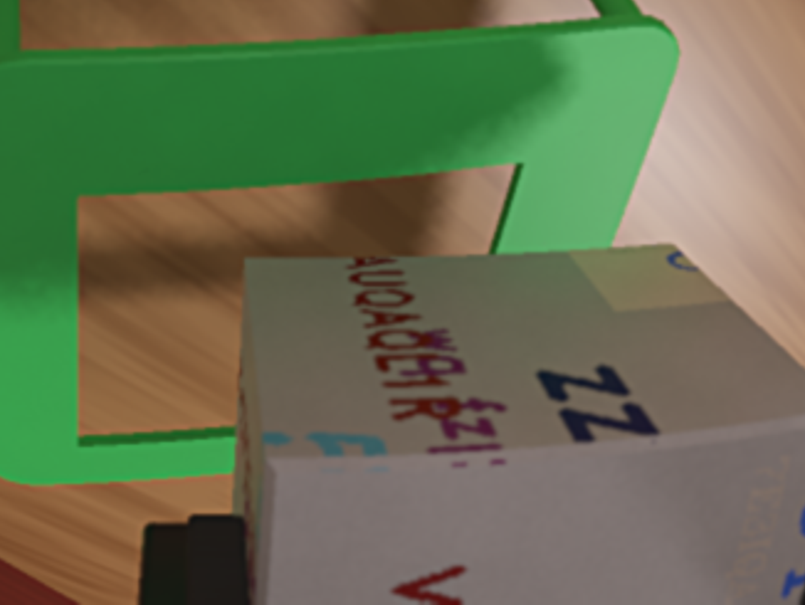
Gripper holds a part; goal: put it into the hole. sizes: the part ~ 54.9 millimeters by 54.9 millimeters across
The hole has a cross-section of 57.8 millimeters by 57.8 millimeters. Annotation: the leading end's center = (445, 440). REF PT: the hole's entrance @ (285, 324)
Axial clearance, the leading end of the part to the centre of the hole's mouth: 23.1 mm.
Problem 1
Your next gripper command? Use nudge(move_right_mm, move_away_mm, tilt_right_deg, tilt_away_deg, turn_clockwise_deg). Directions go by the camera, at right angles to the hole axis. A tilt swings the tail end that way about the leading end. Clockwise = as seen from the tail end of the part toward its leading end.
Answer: nudge(-16.3, -4.9, 0, 29, 0)

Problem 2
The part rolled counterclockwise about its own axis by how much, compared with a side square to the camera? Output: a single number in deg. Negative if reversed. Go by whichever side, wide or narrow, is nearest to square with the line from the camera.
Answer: -23

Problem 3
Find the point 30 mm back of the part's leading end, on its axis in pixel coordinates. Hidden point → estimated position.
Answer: (494, 566)

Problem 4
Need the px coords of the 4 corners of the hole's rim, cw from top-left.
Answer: (78, 196), (524, 162), (441, 412), (77, 447)

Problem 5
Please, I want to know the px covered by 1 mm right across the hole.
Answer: 7.2

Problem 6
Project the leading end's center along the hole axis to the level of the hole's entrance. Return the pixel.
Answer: (402, 310)
